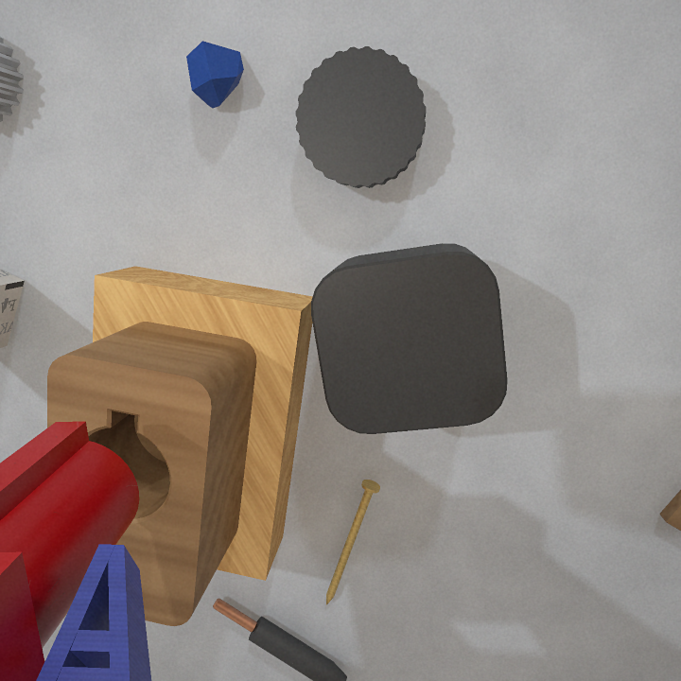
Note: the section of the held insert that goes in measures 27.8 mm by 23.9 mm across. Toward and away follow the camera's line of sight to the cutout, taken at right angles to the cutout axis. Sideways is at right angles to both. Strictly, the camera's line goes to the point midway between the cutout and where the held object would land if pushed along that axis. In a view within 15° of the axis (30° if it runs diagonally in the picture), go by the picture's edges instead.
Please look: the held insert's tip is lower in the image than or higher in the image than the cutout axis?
higher
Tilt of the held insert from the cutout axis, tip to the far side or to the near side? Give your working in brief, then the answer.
Tip at (82, 491)
20 mm back along its center line: (25, 552)
If it were straight, that would be at (15, 550)
The difference has a component of 5.3 px to the near side
At about 4.52 px/mm, that's 5.3 / 4.52 = 1.2 mm
Its rear end leans asin(1.2 / 20) = 3° that way, so its tip points to the far side
Final answer: far side
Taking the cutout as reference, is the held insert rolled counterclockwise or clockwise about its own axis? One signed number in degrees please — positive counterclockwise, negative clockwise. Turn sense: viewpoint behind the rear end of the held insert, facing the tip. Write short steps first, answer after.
Across its tip, its midline runs from (72, 430) to (92, 549)
Matched to the cutout, that would run from (84, 431) to (81, 548)
So it's rolled about 10° counterclockwise
Final answer: 10
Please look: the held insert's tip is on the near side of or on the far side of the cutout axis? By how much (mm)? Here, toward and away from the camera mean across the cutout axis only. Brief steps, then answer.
Tip at (82, 491), cutout at (120, 475)
Gap along the axis ≈ 15.5 mm
Pushed straight in, it lands at (121, 458)
Its miss has a component of 13.1 px to the near side
Scale that way ≈ 3.56 px/mm
Offset = 13.1 / 3.56 = 3.7 mm
Final answer: 3.7 mm to the near side
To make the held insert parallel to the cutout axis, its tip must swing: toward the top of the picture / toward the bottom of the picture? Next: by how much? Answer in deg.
4° down
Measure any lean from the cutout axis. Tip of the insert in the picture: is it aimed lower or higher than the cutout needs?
higher
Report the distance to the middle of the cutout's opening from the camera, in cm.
14.4 cm
